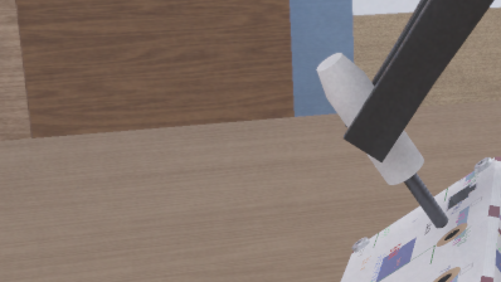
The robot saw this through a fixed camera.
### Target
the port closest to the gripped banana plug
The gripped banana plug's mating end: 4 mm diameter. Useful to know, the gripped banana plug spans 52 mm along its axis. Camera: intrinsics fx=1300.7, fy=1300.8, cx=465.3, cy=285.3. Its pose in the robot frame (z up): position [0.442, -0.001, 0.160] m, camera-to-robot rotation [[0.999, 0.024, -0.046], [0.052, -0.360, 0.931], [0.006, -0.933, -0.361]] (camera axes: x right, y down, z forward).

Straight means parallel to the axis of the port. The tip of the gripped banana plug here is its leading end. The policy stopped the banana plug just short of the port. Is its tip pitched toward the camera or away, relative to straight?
Its tip is pitched away from the camera.
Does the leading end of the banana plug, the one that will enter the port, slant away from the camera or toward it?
away
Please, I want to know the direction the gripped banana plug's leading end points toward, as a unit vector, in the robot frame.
[0.51, 0.20, -0.84]
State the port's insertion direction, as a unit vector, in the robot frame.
[0.57, 0.00, -0.82]
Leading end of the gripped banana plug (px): [443, 224]
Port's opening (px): [451, 234]
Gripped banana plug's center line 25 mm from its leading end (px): [390, 148]
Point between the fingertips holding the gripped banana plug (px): [363, 142]
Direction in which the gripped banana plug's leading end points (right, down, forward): [0.51, 0.72, 0.46]
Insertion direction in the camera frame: [0.57, 0.78, 0.27]
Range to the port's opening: 33.1 cm
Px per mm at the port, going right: 3.9
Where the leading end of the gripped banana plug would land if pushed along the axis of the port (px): [450, 234]
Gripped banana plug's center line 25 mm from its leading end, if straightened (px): [385, 145]
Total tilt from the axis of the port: 12 degrees
